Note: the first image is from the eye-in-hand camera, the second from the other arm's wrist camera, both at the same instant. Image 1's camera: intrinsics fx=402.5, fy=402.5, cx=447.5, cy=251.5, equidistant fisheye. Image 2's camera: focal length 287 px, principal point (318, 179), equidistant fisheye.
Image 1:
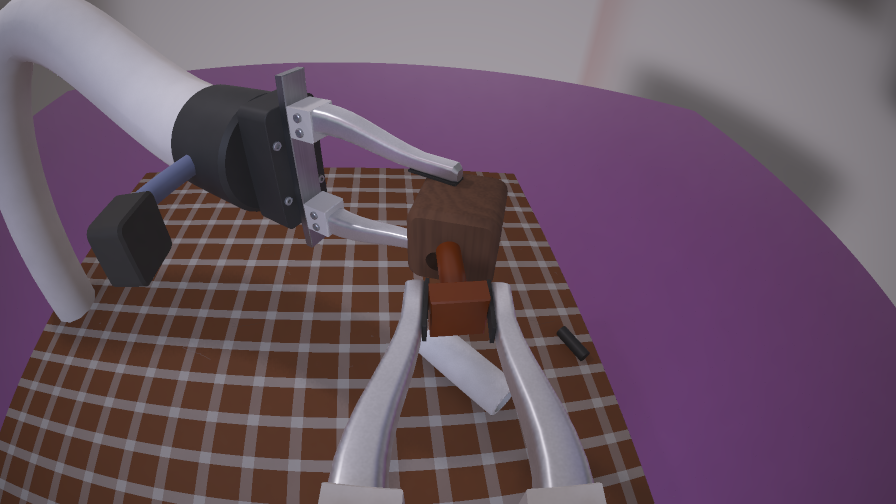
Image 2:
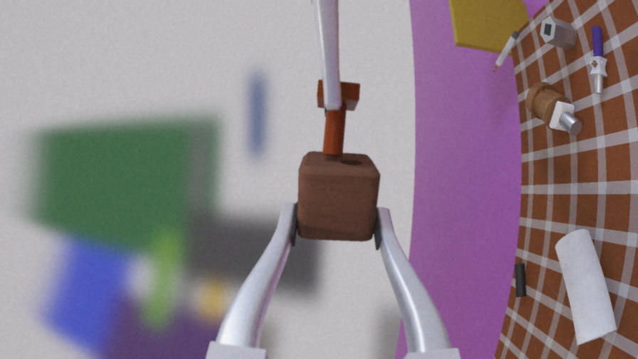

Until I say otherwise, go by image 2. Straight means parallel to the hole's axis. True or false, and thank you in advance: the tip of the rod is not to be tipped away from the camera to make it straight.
False
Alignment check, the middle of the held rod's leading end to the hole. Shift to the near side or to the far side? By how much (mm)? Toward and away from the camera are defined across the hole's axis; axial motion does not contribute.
4 mm to the near side
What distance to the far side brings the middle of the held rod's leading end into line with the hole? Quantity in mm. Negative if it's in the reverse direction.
-4
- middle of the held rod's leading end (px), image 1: (448, 250)
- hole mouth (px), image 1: (437, 261)
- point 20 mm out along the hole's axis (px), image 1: (425, 297)
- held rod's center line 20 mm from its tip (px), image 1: (454, 290)
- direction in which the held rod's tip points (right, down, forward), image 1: [-0.11, -0.69, 0.72]
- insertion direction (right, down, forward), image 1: [0.21, -0.64, 0.74]
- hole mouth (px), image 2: (351, 162)
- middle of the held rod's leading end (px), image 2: (332, 155)
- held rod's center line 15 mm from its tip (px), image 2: (335, 123)
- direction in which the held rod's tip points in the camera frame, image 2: [-0.09, 1.00, -0.01]
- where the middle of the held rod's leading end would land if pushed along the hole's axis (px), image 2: (332, 159)
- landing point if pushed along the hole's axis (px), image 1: (449, 247)
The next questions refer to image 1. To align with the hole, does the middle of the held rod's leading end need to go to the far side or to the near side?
far side
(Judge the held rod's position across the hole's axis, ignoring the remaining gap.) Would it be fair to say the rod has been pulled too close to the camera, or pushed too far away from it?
pulled
